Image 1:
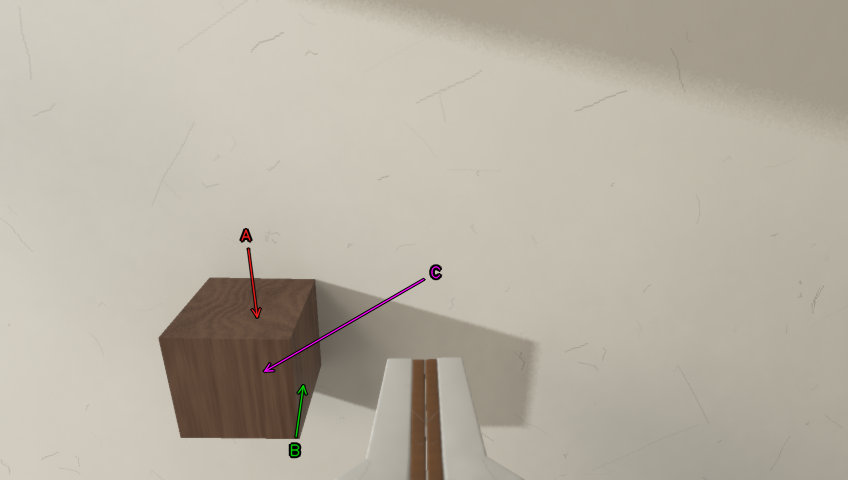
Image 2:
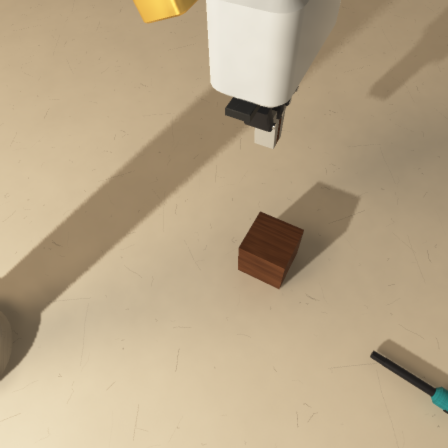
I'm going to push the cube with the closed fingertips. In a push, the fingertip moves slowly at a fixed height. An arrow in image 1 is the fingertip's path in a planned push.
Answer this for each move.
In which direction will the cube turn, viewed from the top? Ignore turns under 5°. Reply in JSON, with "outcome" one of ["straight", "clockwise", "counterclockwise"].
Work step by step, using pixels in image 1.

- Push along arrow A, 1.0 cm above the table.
Center of mass: (252, 353)
Path: (248, 248) to (257, 316)
The line of the push goes through the center of mass.
That leaves almost no lever to turn it.
Answer: {"outcome": "straight"}
